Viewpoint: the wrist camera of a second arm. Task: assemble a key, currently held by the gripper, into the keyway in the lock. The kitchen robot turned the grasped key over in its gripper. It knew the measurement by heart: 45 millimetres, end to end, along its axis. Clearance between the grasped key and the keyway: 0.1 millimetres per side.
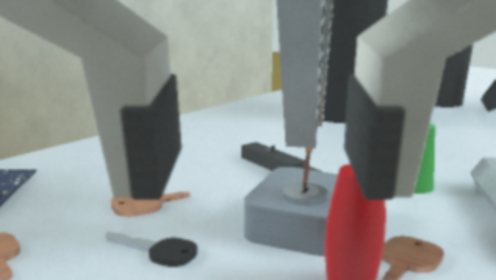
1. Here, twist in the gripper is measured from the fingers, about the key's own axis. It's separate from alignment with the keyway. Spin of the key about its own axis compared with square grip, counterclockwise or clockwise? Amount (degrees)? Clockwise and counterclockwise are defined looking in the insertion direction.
Hard to tell from this view: somewhere between 11° clockwise and 38° counterclockwise. A closer look or another angle would help.

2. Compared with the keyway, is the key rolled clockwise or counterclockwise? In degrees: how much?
Hard to tell from this view: somewhere between 15° clockwise and 34° counterclockwise. A closer look or another angle would help.

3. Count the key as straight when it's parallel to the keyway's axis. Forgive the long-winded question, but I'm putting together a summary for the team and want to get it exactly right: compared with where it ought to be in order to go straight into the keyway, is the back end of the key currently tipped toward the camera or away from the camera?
Away

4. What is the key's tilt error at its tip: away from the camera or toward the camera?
The tip is off by 9° toward the camera.

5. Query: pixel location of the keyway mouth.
(305, 190)

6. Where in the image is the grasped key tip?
(304, 187)

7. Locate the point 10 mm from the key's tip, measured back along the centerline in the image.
(306, 167)

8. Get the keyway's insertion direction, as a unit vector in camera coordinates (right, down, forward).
[-0.02, 0.92, 0.39]

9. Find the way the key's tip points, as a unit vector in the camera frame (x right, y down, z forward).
[-0.09, 0.97, 0.25]

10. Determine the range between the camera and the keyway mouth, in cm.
24.8 cm

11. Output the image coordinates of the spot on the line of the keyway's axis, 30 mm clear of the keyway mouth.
(308, 131)

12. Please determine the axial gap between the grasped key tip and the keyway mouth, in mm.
0.9

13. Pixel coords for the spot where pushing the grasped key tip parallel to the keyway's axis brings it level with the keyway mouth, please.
(304, 189)
